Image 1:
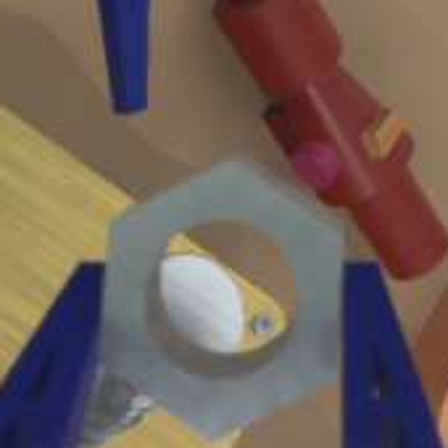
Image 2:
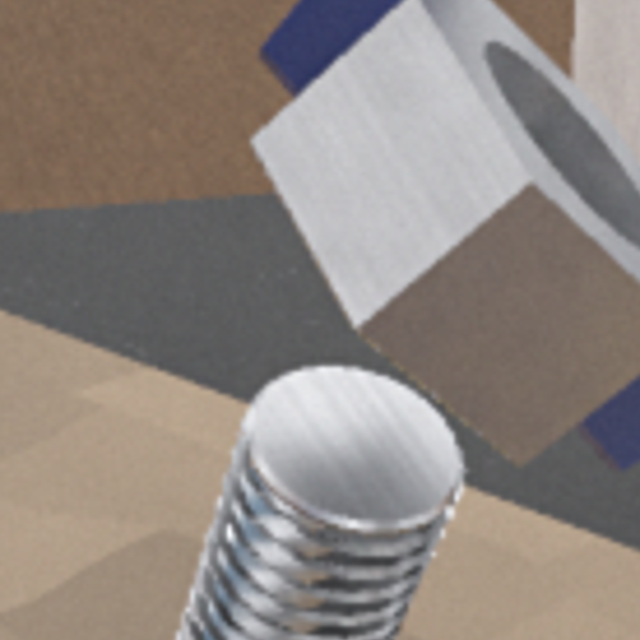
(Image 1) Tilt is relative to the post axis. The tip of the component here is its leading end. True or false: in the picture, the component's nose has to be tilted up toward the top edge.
False
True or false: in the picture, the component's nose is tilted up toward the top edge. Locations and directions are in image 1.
True
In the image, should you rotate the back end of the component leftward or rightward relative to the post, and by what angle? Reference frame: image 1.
Rightward, 21.6°
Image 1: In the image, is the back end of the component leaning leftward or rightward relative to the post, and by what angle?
Leftward, 21.6°
